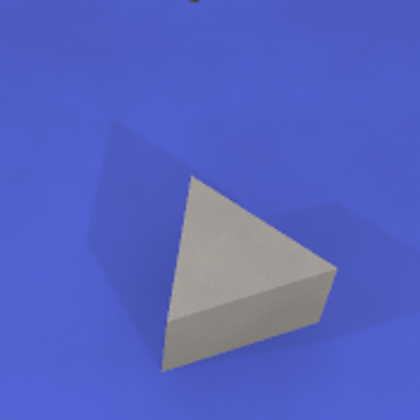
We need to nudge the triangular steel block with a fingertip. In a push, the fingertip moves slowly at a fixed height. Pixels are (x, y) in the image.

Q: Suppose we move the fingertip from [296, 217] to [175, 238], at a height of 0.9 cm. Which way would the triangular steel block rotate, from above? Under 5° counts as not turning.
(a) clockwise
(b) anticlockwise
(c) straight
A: b
